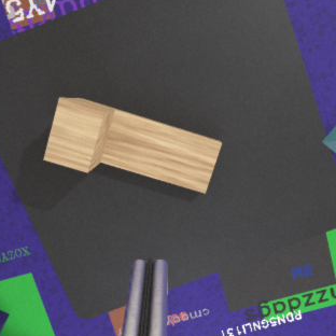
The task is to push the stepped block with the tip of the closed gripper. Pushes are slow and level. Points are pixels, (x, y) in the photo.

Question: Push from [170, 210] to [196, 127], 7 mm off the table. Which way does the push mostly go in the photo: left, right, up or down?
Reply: up

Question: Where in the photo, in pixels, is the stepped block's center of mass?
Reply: [119, 140]

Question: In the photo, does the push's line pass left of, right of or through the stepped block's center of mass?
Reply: Right of it

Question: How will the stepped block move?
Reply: It slides, and turns counterclockwise by about 35° (seen from above).
